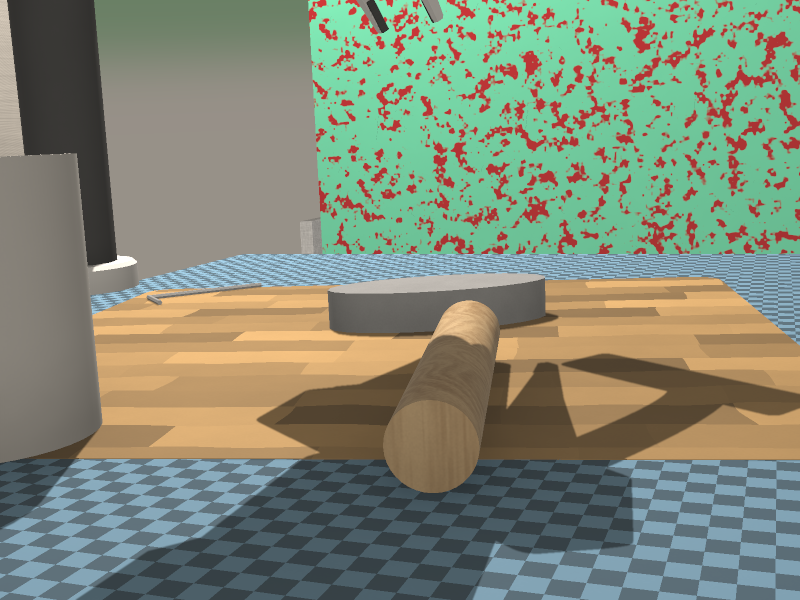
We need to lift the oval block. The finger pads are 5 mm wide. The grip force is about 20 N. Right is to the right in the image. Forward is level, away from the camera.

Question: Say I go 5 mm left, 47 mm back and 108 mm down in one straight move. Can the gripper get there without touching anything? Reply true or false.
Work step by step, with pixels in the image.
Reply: Path of the gripper's tip: (409, 26) to (410, 231)
Height above the table: 165 mm to 56 mm
Nothing is in the way.
Answer: true
